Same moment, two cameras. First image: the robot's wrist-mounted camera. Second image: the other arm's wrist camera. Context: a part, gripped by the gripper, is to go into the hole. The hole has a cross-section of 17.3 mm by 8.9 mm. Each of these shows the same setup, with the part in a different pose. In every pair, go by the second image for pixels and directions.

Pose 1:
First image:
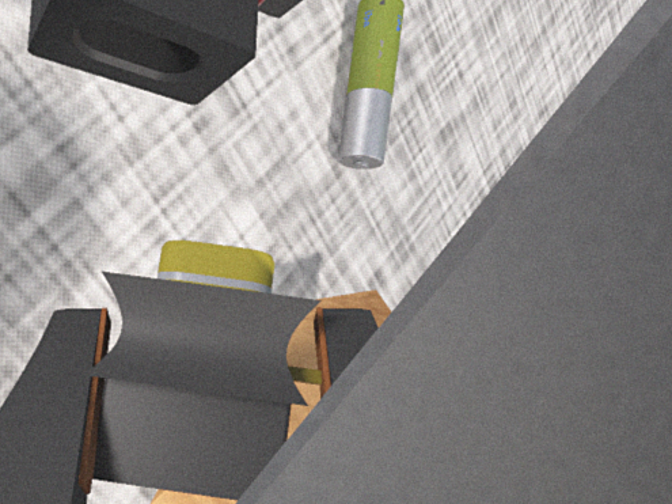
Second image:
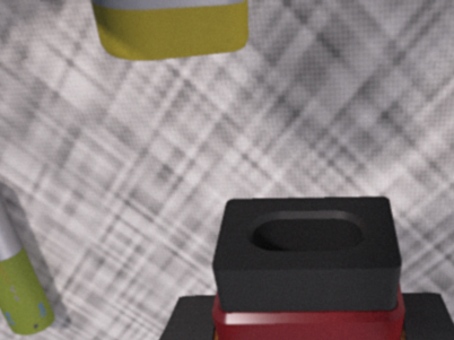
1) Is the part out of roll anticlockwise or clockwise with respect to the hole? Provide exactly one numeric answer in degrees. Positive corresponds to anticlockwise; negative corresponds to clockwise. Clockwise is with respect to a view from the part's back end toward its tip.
31

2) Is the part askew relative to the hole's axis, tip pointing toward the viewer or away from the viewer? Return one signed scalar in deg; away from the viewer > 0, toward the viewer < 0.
0

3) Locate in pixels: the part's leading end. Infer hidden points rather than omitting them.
(178, 45)

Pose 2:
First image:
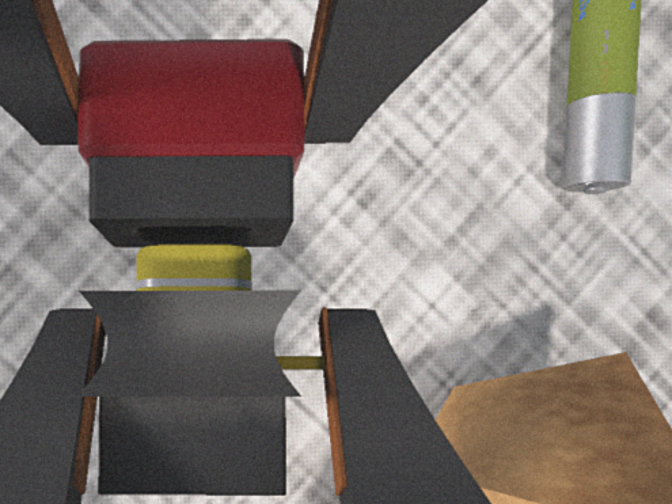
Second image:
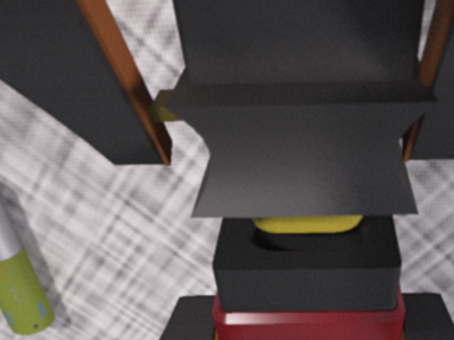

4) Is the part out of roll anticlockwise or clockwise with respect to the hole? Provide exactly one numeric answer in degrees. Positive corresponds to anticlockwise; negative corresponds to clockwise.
0

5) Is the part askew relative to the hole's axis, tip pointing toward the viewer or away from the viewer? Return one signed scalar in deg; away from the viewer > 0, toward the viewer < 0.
0

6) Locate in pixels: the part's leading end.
(306, 216)

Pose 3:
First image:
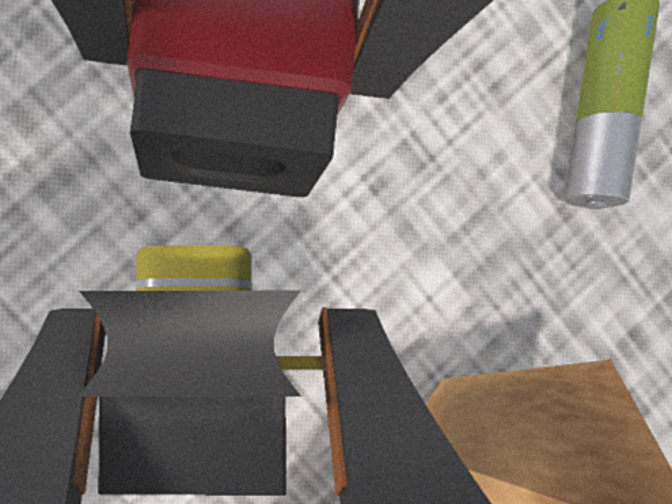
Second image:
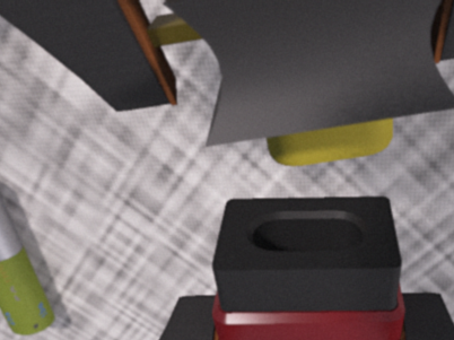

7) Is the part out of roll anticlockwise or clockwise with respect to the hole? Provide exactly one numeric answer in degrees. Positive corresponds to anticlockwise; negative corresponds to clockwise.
3

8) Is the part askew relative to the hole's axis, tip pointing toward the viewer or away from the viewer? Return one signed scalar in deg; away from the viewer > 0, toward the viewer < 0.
-1

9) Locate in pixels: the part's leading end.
(330, 147)

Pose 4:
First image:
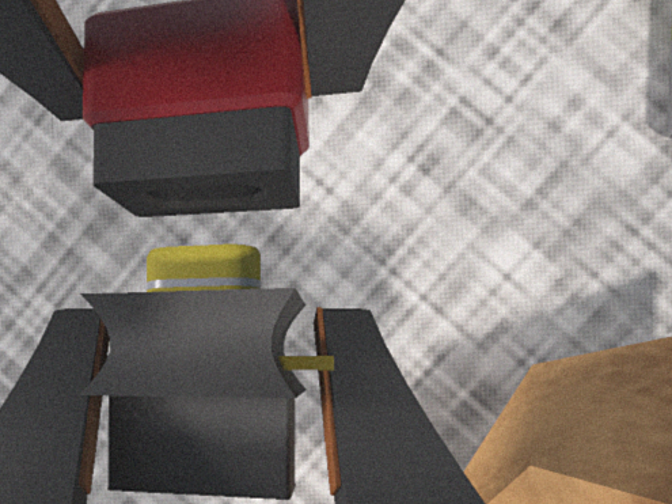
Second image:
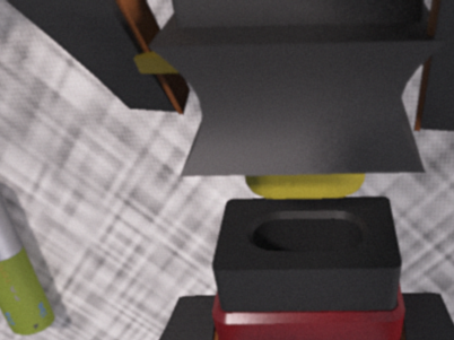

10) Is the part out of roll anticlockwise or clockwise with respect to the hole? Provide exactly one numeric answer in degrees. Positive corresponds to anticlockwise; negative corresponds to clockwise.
0

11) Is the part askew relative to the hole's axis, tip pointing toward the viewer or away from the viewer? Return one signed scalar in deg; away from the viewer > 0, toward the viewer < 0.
0

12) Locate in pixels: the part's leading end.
(305, 182)

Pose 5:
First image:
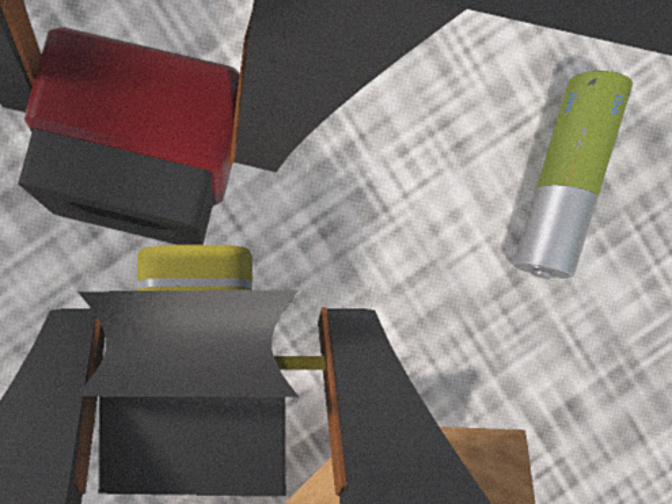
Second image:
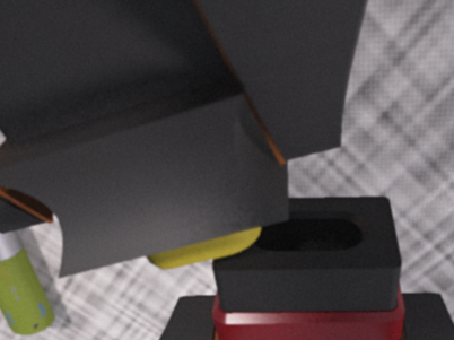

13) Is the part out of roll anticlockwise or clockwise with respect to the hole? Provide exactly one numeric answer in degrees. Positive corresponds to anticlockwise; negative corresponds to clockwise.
2

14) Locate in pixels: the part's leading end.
(206, 243)
